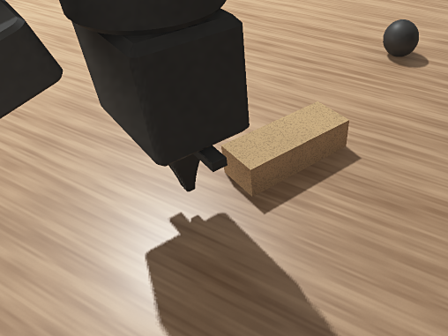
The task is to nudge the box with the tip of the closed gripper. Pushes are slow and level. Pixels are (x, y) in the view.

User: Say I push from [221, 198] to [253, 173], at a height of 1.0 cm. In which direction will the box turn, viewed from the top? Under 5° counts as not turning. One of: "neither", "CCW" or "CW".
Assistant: neither

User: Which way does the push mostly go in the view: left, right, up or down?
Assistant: right
